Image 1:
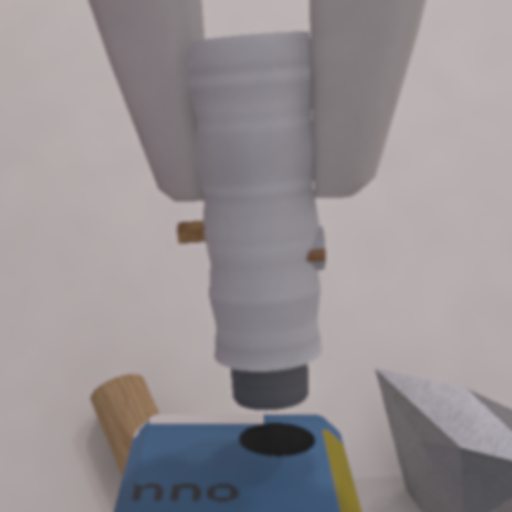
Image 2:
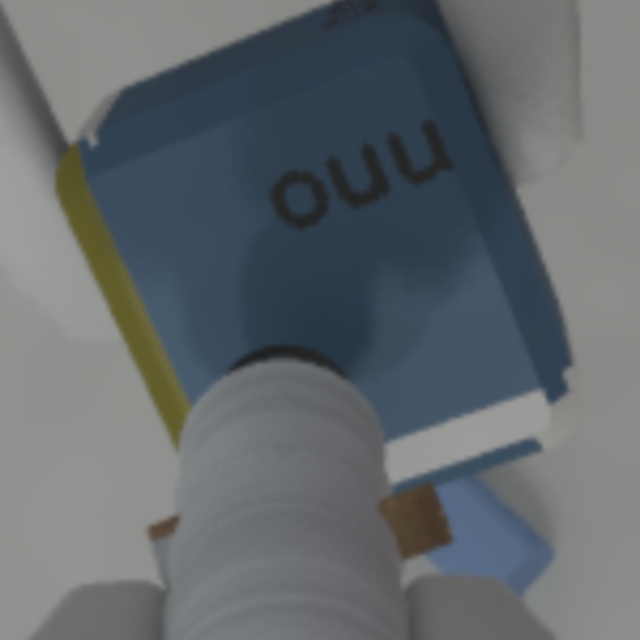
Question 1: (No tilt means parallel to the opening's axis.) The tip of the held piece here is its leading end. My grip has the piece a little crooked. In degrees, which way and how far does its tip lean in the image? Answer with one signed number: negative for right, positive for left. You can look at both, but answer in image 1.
-4°

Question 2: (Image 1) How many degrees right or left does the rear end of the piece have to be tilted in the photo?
4° right.

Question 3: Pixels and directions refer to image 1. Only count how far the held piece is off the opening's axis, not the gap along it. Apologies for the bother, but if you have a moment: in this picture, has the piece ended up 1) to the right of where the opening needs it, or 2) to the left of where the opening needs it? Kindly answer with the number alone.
2

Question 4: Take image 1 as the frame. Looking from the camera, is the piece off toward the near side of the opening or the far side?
Near side

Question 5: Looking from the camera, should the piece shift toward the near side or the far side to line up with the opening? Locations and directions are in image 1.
Far side

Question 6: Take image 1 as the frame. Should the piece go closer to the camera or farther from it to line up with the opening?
Farther
